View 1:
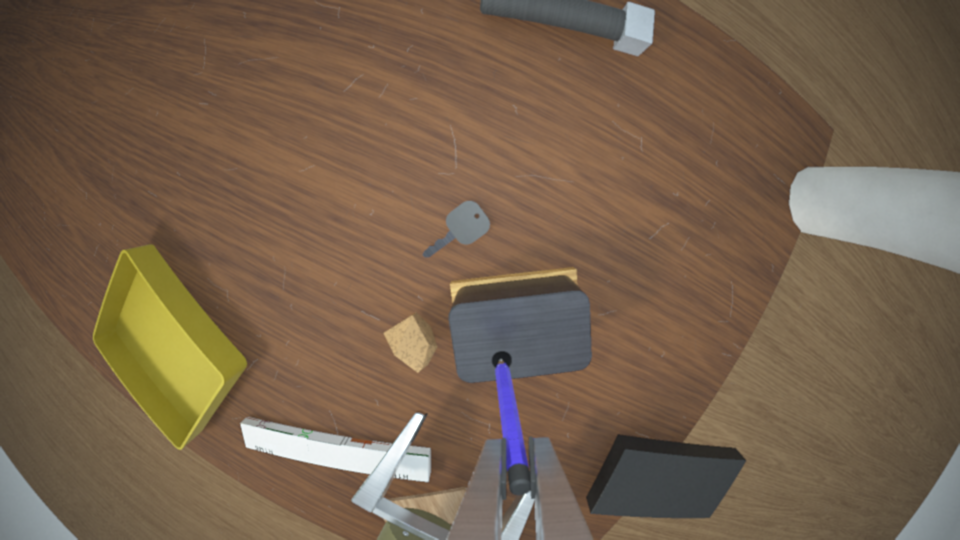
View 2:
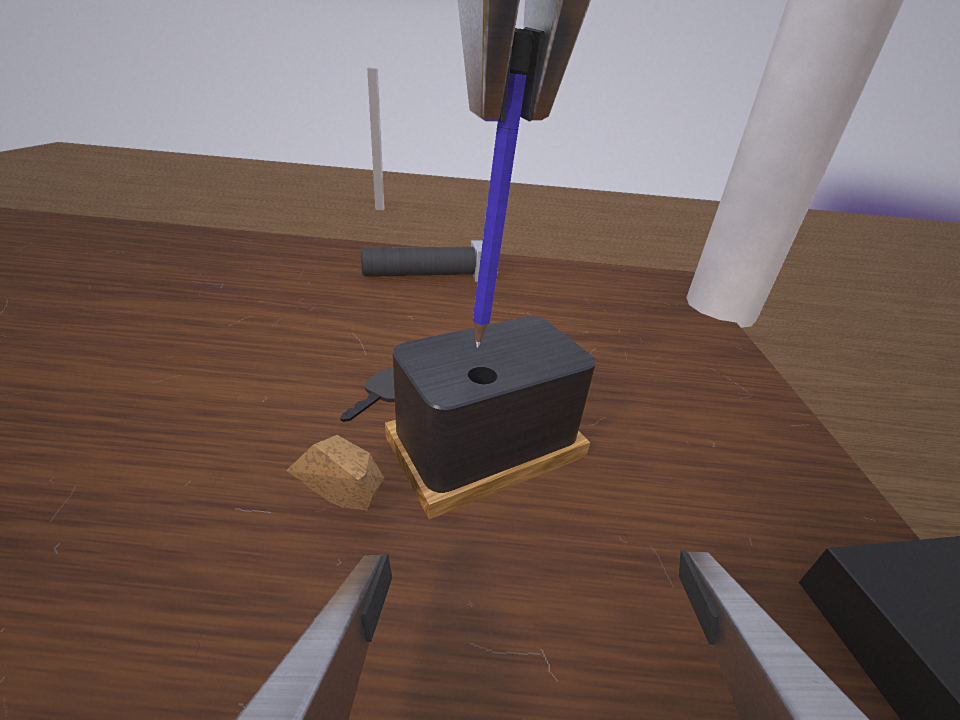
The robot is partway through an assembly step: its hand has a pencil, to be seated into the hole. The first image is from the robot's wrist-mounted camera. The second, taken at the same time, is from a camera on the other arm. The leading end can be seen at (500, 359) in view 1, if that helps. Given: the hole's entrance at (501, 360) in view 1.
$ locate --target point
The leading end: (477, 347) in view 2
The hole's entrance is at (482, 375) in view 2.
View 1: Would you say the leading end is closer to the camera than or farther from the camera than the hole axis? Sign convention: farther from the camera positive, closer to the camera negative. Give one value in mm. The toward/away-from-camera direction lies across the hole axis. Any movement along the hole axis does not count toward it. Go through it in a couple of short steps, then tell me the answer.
View 1: leading end at (500, 359), hole at (501, 360)
View 2: leading end at (477, 347), hole at (482, 375)
Let g be the gap along the axis, d the offset away from view 1's camera, and s the offset to the right in view 1
s ≈ -0.7 mm
In view 1 it looks -0.3 mm out along the axis: 0.4 g + 0.91 d = -0.3
In view 2 it looks 12.0 mm out along the axis: 0.81 g - 0.51 d + 0.28 s = 12.0
Solving: g = 11.6 mm, d = -5.4 mm
Final answer: -5.4
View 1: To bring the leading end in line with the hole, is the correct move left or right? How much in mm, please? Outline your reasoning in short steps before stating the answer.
Leading end at (500, 359), hole at (501, 360)
Gap along the axis ≈ 11.6 mm
Pushed straight in, it lands at (500, 352)
Its miss has a component of 1.1 px left
Scale that way ≈ 1.59 px/mm
Offset = 1.1 / 1.59 = 0.7 mm
Final answer: right, 0.7 mm
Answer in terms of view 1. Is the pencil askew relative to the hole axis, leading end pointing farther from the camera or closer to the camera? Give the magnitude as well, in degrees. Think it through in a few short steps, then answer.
If it were straight, the pencil would be seen about 24° from end-on
It's seen about 25° from end-on
Its back end leans 25 - 24 = 1° farther from the camera, so its leading end points closer to the camera
Final answer: closer, 1°
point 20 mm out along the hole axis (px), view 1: (502, 374)
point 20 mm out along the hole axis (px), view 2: (486, 336)
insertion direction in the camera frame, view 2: [-0.07, 0.83, 0.55]
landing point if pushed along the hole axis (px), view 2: (475, 368)
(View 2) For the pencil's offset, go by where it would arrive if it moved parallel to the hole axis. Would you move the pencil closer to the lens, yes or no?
Yes
